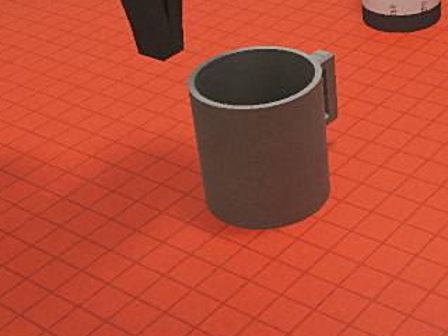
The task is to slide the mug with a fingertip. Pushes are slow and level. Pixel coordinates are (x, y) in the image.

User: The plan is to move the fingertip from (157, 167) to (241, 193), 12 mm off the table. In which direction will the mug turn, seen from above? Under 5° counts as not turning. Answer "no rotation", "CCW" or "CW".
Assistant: CCW
